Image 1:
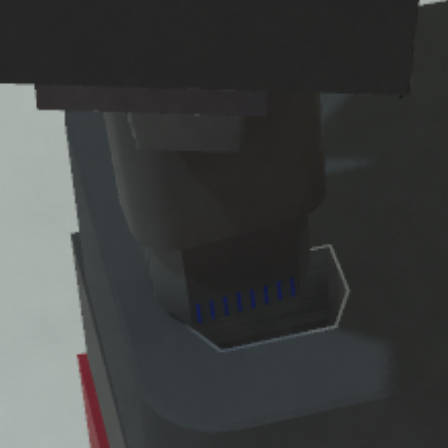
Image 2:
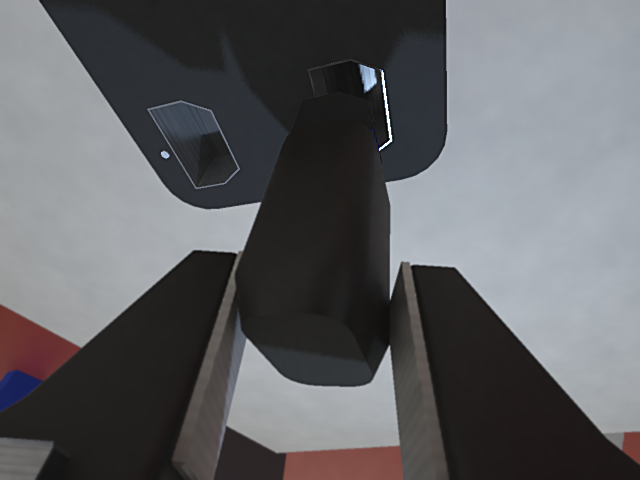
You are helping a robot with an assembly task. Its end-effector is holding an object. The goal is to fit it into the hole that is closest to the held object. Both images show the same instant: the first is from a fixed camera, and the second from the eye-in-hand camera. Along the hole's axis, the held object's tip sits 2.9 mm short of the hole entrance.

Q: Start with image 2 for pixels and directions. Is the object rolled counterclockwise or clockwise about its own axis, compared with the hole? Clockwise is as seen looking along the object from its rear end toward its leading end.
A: Counterclockwise

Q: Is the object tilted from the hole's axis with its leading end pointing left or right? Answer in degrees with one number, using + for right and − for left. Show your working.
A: Leading end at x=346, y=138
50 mm back along its center line: x=313, y=341
If it were straight, that would be at x=334, y=332
The difference has a component of 20.7 px left
At about 7.63 px/mm, that's 20.7 / 7.63 = 2.7 mm
Its rear end leans asin(2.7 / 50) = 3° that way, so its leading end points right
Answer: 3

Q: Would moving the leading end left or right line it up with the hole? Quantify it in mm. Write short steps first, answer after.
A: Leading end at x=346, y=138, hole at x=353, y=114
Gap along the axis ≈ 2.9 mm
Pushed straight in, it lands at x=346, y=132
Its miss has a component of 6.2 px left
Scale that way ≈ 4.36 px/mm
Offset = 6.2 / 4.36 = 1.4 mm
Answer: 1.4 mm right

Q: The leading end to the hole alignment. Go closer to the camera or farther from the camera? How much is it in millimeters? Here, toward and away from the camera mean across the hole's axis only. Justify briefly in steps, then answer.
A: Image 2: leading end at x=346, y=138, hole at x=353, y=114
Image 1: leading end at x=233, y=278, hole at x=264, y=299
Let g be the gap along the axis, d the offset away from image 2's camera, and s the offset to the right in image 2
s ≈ -1.4 mm
In image 2 it looks 5.1 mm out along the axis: 0.42 g + 0.91 d + 0.02 s = 5.1
In image 1 it looks 3.0 mm out along the axis: 0.66 g - 0.75 s = 3.0
Solving: g = 3.0 mm, d = 4.3 mm
Answer: 4.3 mm closer

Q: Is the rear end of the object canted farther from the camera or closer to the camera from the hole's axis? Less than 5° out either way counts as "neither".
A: neither

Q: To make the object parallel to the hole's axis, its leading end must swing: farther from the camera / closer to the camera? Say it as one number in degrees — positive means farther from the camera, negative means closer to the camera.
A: 3
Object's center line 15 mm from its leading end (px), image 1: x=222, y=197
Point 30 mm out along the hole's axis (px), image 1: x=260, y=141
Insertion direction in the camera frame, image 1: [0.03, 0.73, 0.69]
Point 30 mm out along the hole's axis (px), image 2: x=350, y=196
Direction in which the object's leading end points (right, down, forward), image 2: [0.14, -0.74, 0.66]
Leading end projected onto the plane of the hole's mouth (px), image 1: x=233, y=292
